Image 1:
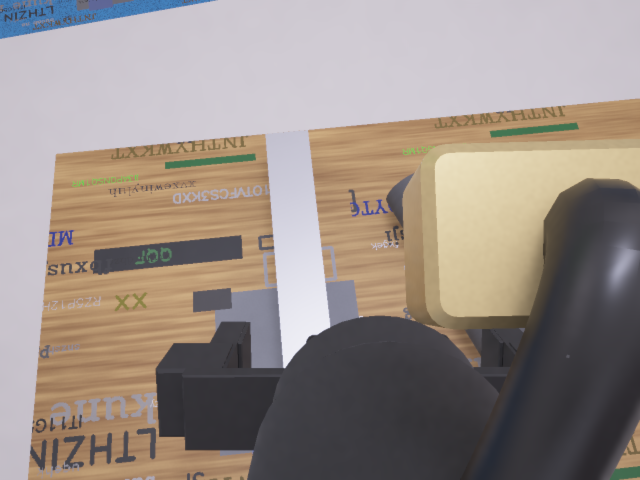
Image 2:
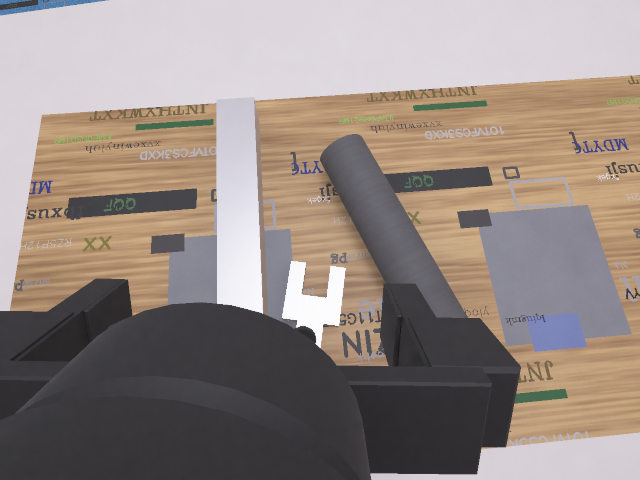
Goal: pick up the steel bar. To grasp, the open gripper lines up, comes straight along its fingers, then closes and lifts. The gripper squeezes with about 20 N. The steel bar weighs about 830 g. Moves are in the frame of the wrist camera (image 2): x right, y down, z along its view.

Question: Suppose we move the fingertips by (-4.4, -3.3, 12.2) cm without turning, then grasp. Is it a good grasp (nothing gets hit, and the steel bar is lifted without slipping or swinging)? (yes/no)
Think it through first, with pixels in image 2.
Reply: Open fingertips: (155, 221) and (283, 224)
Their height above the table: 1.2 cm
Way in: clear.
The fingers overlap it by 2.5 cm from their tips.
Width at the pads: 2.5 cm
Once gripped, the pads press on it head-on.
Weight: about 830 g
Center of mass: (241, 211)
The pads can hold that.
Answer: yes

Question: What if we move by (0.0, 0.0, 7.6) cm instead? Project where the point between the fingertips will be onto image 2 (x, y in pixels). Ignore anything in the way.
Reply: (280, 283)

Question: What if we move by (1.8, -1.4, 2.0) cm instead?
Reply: (314, 261)
